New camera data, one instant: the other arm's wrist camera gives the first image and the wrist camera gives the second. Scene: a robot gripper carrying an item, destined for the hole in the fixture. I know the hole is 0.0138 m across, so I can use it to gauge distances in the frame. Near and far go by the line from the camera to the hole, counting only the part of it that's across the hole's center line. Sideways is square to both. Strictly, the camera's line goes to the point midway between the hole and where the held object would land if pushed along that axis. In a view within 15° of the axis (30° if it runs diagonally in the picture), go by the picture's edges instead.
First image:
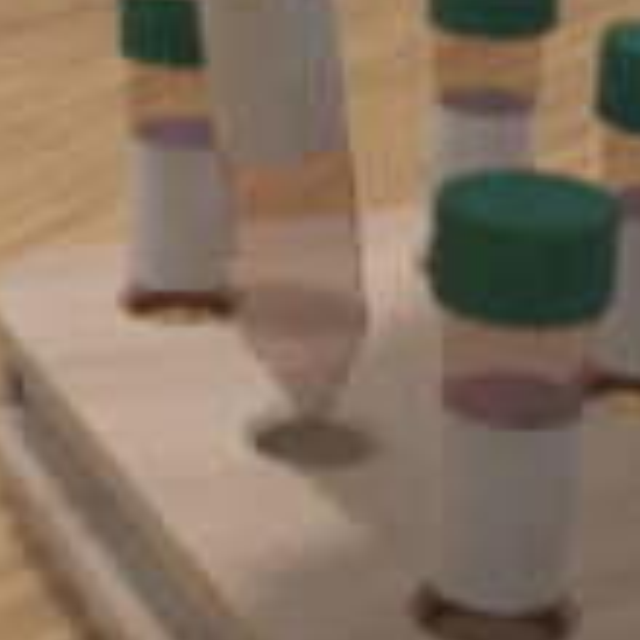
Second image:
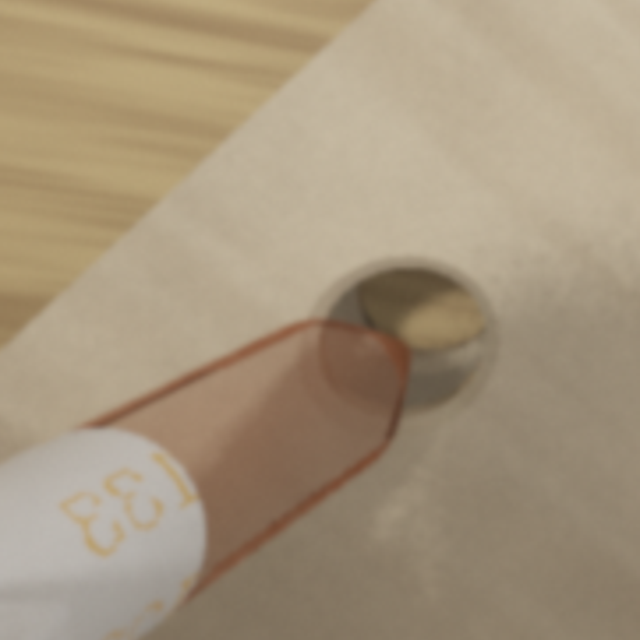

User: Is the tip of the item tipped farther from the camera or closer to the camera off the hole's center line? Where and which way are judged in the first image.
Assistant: farther

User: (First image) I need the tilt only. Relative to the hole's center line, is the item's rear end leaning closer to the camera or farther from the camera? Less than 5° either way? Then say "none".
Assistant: closer

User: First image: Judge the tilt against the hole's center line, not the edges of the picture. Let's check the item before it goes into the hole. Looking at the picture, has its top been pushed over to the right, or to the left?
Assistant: Left
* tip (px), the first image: (315, 409)
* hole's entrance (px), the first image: (315, 434)
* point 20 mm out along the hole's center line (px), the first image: (323, 266)
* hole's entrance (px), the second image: (400, 346)
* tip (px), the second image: (393, 356)
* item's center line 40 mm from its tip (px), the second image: (62, 556)
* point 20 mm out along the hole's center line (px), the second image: (358, 424)
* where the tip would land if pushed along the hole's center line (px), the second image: (398, 345)
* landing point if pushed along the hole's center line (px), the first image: (313, 435)

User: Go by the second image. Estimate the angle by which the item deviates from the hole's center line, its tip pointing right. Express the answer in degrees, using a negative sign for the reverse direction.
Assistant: 16

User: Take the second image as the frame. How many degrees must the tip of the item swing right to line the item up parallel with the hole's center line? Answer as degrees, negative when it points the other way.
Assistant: -16

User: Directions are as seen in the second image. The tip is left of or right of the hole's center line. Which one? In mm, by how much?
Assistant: 0 mm
